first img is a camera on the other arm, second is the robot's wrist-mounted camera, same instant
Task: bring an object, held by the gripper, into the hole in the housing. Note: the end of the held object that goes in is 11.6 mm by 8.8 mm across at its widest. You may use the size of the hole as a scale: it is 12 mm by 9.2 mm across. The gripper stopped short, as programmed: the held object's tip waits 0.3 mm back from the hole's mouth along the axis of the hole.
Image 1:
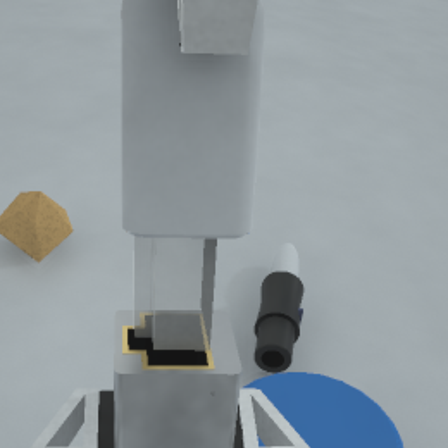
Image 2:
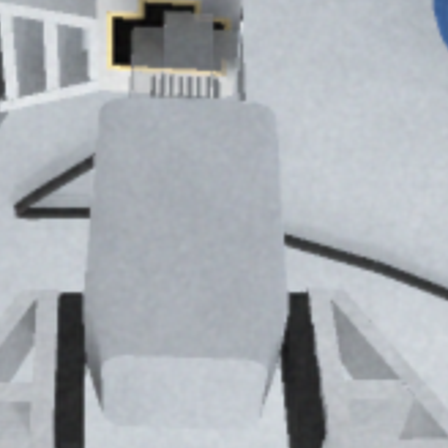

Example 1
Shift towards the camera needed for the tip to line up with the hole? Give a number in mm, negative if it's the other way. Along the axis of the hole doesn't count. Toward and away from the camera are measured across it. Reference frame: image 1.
2
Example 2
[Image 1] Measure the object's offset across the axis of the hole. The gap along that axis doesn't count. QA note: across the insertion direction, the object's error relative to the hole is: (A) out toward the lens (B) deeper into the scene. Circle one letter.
B
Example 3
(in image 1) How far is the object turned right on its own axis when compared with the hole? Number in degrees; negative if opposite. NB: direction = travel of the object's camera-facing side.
0
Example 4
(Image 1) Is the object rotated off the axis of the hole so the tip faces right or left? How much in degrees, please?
0°
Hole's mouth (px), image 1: (175, 339)
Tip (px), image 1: (178, 328)
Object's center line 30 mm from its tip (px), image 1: (186, 84)
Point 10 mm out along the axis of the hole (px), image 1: (178, 264)
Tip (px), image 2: (186, 50)
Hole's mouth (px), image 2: (167, 44)
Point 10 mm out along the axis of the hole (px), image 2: (163, 105)
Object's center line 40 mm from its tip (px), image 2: (183, 352)
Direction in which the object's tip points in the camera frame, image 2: [0.03, -0.83, 0.56]
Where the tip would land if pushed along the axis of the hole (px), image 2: (186, 49)
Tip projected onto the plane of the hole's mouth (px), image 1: (178, 330)
